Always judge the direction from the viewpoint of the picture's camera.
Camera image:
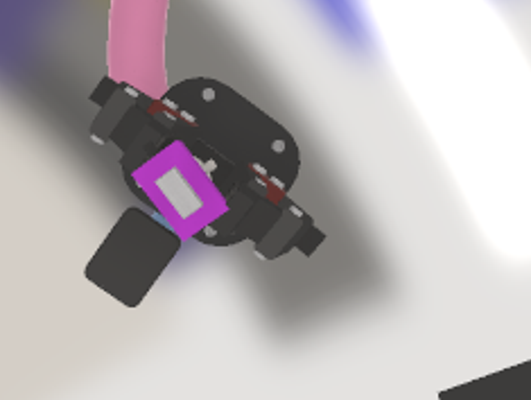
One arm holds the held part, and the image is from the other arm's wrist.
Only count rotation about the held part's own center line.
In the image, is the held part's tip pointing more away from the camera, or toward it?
toward
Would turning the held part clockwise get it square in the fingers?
no
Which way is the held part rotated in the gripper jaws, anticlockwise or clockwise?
clockwise
